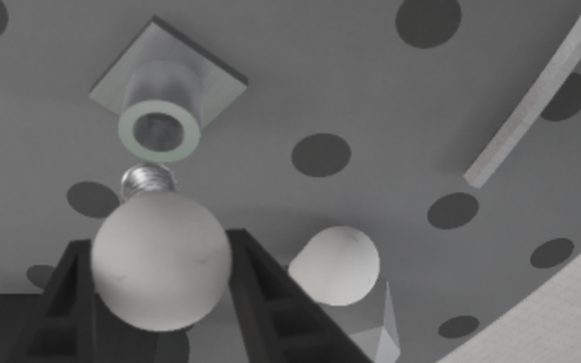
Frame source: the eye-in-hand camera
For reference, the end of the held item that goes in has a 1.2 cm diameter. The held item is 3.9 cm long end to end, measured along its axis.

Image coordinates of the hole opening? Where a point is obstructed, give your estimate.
(158,132)
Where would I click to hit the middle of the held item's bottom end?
(148,184)
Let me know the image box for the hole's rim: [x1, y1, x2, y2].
[132, 112, 185, 152]
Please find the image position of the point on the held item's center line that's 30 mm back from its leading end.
(163,273)
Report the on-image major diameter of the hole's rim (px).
53 px
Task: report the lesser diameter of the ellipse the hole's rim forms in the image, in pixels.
39 px
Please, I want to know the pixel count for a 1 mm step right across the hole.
4.2
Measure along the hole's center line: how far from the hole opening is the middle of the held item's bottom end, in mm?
21 mm
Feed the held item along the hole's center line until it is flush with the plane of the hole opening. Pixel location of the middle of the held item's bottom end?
(159,121)
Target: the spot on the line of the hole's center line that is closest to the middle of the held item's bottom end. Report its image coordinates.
(147,195)
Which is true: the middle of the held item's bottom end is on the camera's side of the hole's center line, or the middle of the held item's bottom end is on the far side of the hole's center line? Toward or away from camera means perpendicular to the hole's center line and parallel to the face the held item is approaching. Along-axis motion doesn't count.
Camera's side
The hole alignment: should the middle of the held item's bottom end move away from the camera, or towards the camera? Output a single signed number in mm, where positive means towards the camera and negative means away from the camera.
-4
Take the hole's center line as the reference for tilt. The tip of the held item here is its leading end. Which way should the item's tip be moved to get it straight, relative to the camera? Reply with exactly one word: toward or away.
toward
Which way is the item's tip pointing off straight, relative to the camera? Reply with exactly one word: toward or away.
away
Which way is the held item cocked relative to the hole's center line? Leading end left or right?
Left
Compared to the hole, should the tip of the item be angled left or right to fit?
Right.
